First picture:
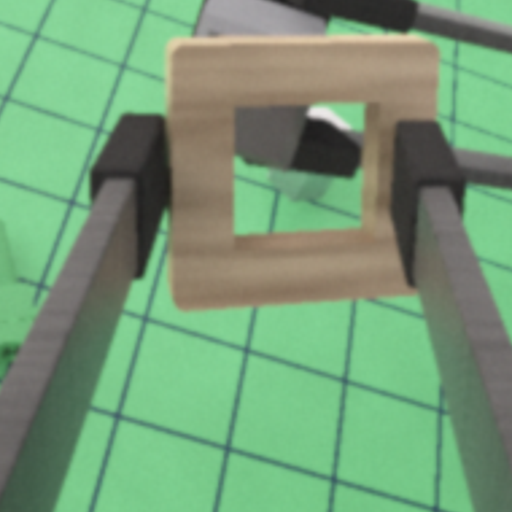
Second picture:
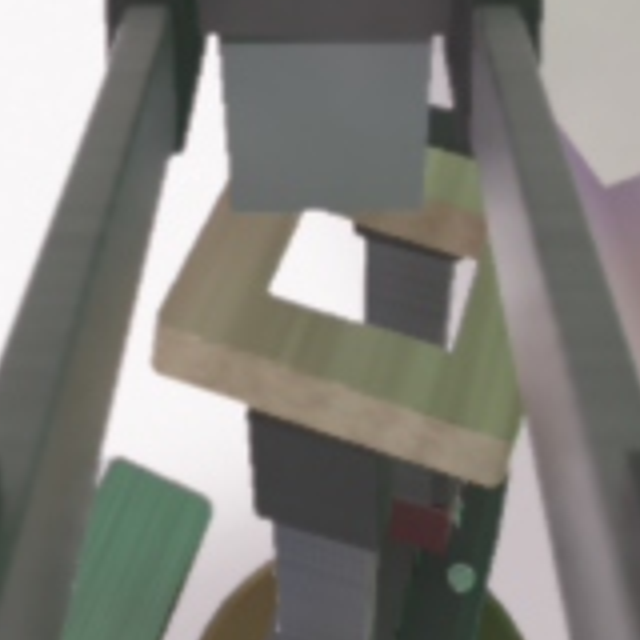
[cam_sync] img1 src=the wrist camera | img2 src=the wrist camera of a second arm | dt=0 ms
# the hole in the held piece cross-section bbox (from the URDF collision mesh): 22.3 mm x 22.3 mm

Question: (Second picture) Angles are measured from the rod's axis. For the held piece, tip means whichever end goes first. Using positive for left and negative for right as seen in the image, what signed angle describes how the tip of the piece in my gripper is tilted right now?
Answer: -8.0°
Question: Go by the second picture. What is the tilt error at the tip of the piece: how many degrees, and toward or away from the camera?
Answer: 11.2° away from the camera
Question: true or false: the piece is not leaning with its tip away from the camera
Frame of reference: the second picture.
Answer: false
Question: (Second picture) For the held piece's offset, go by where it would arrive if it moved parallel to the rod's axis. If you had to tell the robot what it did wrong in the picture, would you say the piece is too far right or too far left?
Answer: I'd say it's too far right.
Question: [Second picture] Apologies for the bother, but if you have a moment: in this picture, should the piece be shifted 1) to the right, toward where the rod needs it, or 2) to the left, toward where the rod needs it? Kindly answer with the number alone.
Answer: 2
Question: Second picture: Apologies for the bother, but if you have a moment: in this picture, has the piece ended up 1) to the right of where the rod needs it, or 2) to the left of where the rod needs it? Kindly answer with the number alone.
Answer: 1
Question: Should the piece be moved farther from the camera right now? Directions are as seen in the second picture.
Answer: Yes
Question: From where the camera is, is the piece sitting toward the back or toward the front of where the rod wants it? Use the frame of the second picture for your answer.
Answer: front
